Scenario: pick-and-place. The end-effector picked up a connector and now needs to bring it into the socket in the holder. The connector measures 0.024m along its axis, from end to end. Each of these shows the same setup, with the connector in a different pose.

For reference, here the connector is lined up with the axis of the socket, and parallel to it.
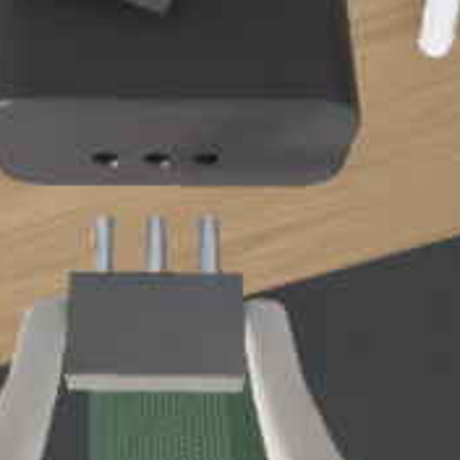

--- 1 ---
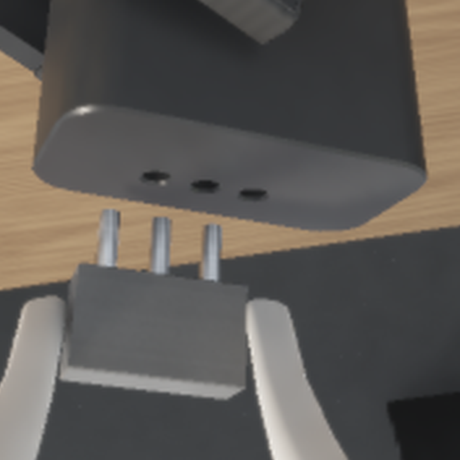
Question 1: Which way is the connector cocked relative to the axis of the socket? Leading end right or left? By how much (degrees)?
right, 2°
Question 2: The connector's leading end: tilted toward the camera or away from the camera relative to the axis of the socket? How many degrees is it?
toward, 1°
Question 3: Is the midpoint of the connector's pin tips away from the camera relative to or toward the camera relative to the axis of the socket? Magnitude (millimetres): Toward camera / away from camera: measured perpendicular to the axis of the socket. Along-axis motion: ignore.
away, 2.2 mm
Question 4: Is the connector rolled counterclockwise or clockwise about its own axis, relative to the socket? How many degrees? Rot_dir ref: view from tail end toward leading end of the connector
counterclockwise, 7°
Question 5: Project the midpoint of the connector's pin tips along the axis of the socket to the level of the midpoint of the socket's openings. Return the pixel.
[162, 191]
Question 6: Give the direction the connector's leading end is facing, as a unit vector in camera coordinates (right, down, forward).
[0.07, -0.87, 0.48]
